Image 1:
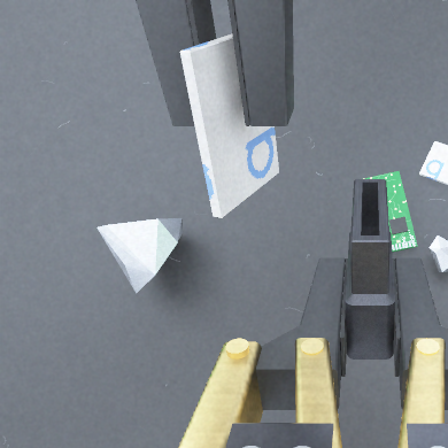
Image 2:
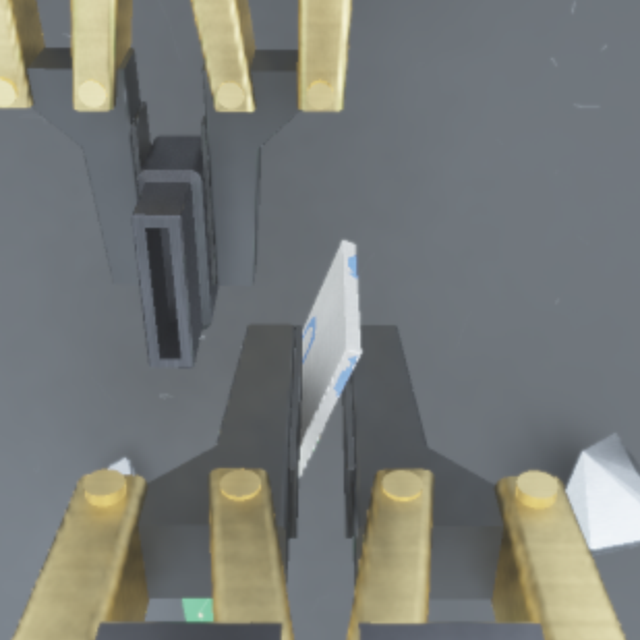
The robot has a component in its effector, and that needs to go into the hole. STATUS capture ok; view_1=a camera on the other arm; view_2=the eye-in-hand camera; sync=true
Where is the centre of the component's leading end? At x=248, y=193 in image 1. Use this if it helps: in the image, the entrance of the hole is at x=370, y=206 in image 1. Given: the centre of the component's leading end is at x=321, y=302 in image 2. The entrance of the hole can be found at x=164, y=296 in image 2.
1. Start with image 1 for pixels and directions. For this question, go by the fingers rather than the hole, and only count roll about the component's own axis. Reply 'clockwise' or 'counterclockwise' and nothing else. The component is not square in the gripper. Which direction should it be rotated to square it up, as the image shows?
counterclockwise
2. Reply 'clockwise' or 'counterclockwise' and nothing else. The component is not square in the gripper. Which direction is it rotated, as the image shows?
clockwise
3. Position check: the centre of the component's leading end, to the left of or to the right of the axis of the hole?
Left
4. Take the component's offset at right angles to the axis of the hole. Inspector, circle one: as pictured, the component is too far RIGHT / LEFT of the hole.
Left
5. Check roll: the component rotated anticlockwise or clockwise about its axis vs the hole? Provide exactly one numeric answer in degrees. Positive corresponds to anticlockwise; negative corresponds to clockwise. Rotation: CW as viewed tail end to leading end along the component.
-20.9
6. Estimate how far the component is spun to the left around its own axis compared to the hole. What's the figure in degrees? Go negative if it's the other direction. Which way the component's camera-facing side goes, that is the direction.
20.9
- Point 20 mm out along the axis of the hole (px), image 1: x=370, y=119
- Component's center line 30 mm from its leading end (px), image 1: x=227, y=49
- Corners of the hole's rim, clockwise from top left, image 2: x=145, y=228, x=168, y=228, x=181, y=359, x=159, y=359
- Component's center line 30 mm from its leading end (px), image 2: x=320, y=410
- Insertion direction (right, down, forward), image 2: [-0.01, -0.56, 0.83]
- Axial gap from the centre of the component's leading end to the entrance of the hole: 4.0 mm
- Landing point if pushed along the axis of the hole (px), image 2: x=321, y=290
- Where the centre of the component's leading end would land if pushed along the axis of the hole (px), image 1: x=251, y=209
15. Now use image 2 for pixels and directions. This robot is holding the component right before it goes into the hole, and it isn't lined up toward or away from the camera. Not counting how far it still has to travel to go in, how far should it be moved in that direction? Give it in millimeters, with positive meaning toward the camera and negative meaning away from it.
-6.1 mm
